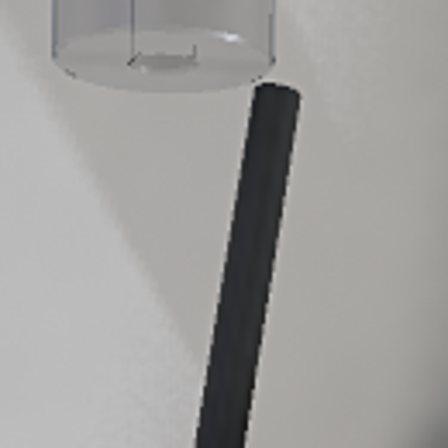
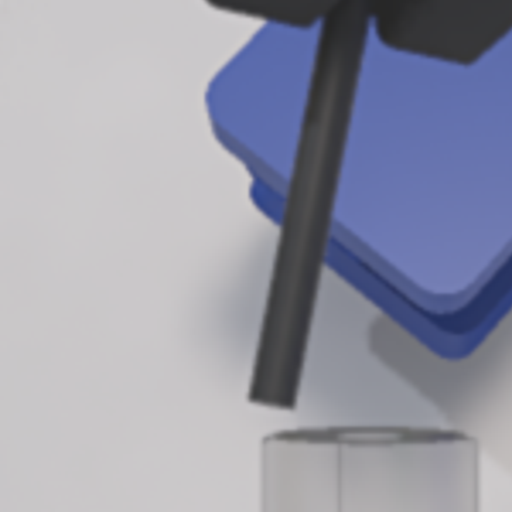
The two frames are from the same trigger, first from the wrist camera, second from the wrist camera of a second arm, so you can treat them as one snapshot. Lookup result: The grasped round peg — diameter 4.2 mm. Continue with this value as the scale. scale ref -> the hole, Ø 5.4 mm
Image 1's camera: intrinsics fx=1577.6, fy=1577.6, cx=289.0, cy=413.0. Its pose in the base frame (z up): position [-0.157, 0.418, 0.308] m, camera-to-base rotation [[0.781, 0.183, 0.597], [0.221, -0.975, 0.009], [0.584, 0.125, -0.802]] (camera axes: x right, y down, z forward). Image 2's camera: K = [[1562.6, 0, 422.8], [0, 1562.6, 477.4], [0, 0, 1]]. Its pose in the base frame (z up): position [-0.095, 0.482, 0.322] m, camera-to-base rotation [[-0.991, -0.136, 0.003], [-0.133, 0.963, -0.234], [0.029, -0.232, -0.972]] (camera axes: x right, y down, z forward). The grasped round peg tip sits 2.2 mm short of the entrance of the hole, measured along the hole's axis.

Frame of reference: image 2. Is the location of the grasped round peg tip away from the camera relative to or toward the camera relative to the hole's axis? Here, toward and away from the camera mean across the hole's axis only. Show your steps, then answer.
Image 2: tip at x=270, y=405, hole at x=370, y=436
Image 1: tip at x=277, y=93, hole at x=163, y=64
Let g be the gap along the axis, d the offset away from image 2's camera, and s the offset to the right in image 2
s ≈ -8.7 mm
In image 2 it looks 2.6 mm out along the axis: 1.0 g - 0.09 d = 2.6
In image 1 it looks 9.9 mm across the axis (right is positive): -0.49 d - 0.87 s = 9.9
Solving: g = 2.2 mm, d = -4.8 mm
Answer: toward
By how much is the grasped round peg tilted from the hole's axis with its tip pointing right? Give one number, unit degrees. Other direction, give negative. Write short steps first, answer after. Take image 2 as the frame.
Tip at x=270, y=405
30 mm back along its center line: x=337, y=66
If it were straight, that would be at x=272, y=60
The difference has a component of 65.0 px right
At about 11.59 px/mm, that's 65.0 / 11.59 = 5.6 mm
Its tail end leans asin(5.6 / 30) = 11° that way, so its tip points left
Answer: -11
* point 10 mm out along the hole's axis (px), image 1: x=162, y=178
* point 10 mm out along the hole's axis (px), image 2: x=370, y=324
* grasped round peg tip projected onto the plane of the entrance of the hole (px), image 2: x=270, y=431
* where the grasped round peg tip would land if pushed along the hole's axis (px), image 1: x=277, y=68
